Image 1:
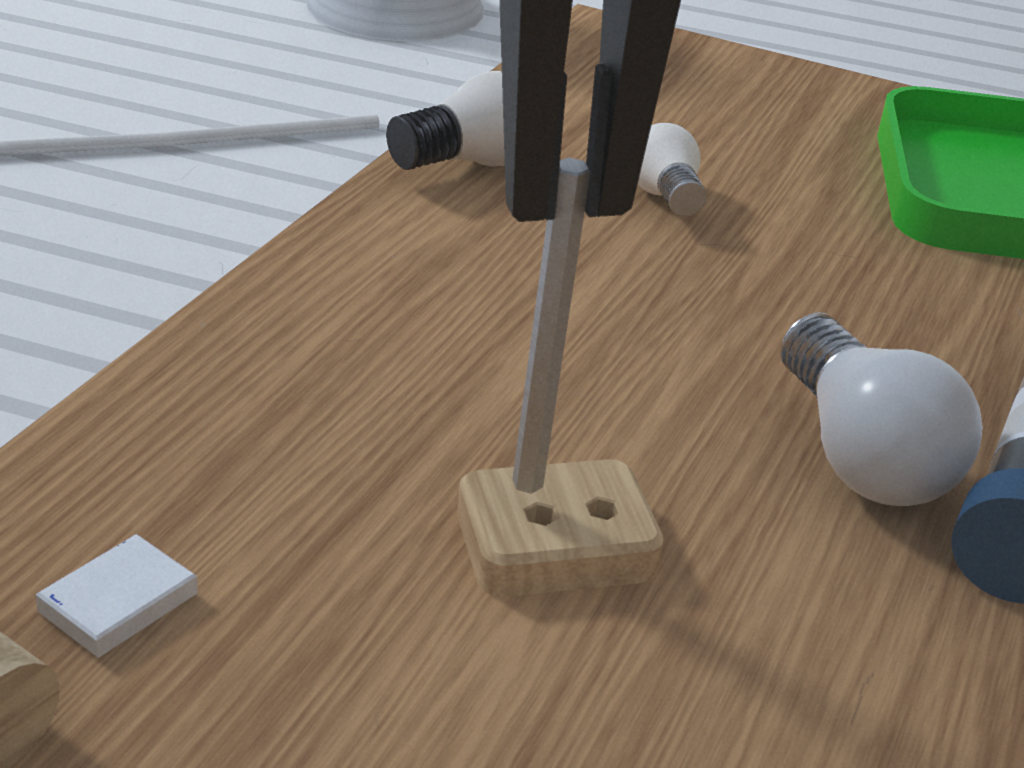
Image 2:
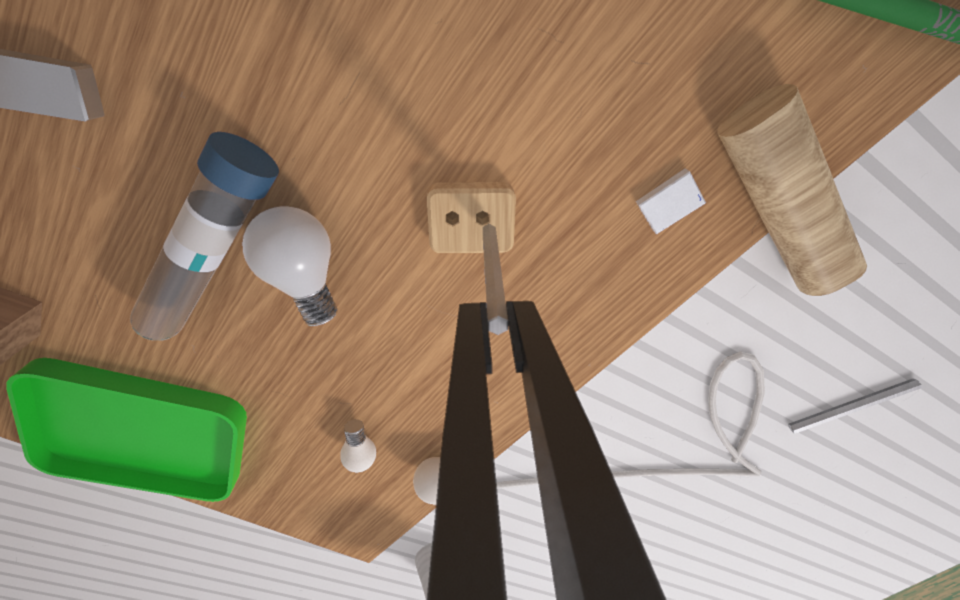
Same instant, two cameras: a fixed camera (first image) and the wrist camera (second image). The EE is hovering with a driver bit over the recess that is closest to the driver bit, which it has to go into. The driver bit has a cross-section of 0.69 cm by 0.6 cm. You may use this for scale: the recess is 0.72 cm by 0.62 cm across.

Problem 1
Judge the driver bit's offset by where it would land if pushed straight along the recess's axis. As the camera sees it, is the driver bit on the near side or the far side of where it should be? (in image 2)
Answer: the far side
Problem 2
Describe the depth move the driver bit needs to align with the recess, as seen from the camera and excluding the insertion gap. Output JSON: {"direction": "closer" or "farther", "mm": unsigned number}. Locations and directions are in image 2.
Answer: {"direction": "closer", "mm": 3.8}
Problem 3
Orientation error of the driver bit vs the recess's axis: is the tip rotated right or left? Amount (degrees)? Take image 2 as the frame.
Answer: 1 degree right
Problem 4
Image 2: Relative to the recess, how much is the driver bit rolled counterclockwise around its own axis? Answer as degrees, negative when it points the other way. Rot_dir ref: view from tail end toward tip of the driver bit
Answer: 1
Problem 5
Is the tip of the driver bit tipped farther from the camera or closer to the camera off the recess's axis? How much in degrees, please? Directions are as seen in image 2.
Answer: 2 degrees farther
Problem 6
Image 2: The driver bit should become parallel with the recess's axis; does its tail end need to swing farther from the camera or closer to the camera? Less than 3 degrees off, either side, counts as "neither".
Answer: neither
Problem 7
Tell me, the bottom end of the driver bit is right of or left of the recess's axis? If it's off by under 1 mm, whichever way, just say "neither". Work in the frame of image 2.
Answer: right
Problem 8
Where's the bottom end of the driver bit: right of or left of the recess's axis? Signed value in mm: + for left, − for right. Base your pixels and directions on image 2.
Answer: -2.2
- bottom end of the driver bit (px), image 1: [527, 484]
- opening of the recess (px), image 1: [541, 513]
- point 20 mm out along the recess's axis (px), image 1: [549, 439]
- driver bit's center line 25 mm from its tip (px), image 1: [540, 391]
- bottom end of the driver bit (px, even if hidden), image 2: [488, 230]
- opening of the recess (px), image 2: [482, 218]
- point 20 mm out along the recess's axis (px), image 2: [484, 236]
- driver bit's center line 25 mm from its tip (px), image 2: [491, 253]
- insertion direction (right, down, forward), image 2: [-0.03, -0.54, 0.84]
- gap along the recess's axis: 5.5 mm
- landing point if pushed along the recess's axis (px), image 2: [488, 225]
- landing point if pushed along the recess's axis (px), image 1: [525, 504]
